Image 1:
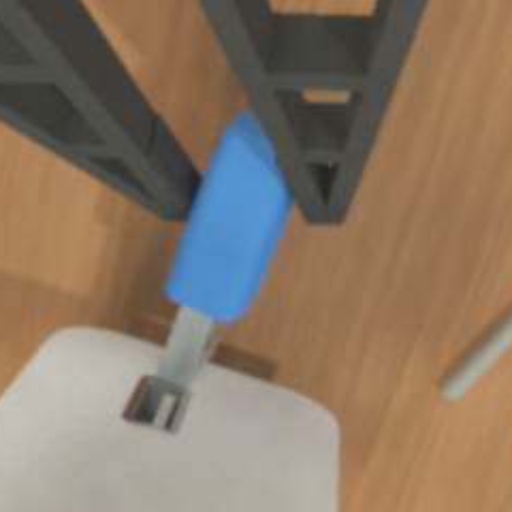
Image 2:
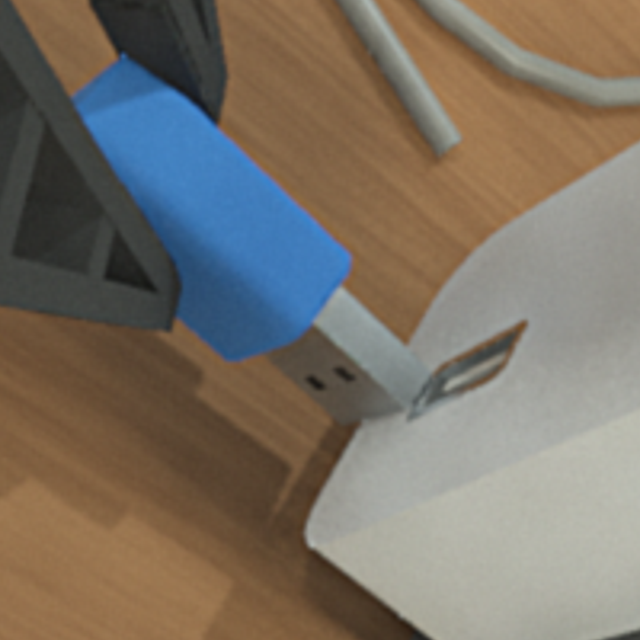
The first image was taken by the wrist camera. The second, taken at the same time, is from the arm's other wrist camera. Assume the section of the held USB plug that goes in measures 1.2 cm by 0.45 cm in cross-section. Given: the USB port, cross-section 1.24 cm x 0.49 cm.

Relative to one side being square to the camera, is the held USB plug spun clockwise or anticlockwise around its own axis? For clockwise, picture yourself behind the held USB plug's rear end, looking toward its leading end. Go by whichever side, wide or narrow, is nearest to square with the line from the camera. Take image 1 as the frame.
Clockwise

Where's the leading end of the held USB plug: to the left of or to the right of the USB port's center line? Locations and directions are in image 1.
Right

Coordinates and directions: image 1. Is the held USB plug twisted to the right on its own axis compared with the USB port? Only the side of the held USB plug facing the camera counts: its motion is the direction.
No

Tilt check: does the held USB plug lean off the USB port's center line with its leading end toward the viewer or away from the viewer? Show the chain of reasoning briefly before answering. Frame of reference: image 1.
Leading end at (184, 365)
30 mm back along its center line: (256, 177)
If it were straight, that would be at (257, 173)
The difference has a component of 3.3 px toward the viewer
At about 1.7 px/mm, that's 3.3 / 1.7 = 1.9 mm
Its rear end leans asin(1.9 / 30) = 4° that way, so its leading end points away from the viewer
Final answer: Away

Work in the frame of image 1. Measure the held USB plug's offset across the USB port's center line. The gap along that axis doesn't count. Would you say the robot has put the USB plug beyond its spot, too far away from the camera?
Yes

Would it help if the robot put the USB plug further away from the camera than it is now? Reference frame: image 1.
No

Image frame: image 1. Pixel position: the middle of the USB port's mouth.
(159, 403)

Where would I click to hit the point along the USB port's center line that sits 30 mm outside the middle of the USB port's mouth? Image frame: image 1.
(236, 194)

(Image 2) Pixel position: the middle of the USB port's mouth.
(466, 372)

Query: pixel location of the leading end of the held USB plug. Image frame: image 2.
(387, 400)

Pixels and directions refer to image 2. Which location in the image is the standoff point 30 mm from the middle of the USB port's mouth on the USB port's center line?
(187, 128)

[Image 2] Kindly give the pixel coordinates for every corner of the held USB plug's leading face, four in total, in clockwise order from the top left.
(366, 391), (435, 372), (410, 410), (342, 427)

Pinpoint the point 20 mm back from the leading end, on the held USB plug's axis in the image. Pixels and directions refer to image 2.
(223, 251)

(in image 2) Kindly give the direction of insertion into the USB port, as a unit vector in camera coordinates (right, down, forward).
[0.69, 0.62, 0.38]

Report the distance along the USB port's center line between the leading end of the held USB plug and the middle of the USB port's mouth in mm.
0.5 mm

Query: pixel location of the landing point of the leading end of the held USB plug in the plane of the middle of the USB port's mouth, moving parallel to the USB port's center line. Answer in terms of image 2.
(391, 404)

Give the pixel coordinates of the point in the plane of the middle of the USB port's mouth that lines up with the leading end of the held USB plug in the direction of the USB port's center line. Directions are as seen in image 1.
(183, 368)
